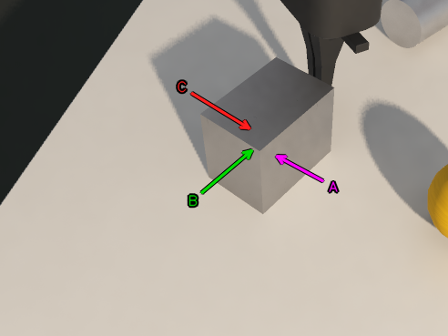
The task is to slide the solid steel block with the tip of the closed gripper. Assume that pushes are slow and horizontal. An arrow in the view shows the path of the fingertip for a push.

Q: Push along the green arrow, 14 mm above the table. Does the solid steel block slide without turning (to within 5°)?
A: No.
